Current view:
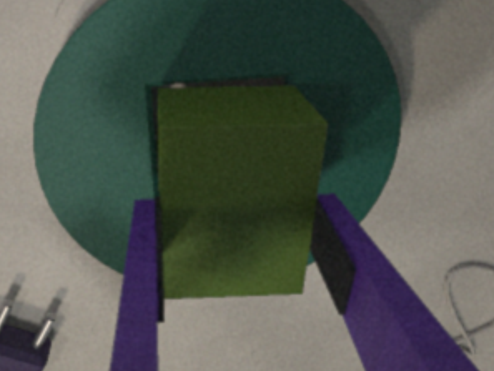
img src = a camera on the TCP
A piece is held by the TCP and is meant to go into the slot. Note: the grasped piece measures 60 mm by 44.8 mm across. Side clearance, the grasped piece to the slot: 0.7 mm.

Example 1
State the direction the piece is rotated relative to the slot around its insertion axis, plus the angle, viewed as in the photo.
clockwise, 3°
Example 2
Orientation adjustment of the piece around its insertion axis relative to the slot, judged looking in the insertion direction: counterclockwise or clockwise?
counterclockwise
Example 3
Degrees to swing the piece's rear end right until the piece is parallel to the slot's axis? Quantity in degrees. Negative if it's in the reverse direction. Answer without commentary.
0
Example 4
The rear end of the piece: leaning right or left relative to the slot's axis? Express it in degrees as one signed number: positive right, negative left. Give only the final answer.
0
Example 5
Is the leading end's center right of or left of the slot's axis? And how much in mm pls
Left, 0.1 mm
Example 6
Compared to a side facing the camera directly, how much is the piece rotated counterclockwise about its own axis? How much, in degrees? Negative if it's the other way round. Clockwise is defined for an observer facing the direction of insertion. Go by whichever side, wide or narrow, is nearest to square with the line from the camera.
-17
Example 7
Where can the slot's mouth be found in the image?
(221, 164)
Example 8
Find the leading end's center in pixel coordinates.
(222, 166)
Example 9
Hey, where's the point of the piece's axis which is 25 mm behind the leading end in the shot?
(235, 209)
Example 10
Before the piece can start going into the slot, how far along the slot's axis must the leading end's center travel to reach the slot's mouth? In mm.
1.3 mm
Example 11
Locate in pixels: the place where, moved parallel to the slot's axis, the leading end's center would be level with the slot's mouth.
(221, 164)
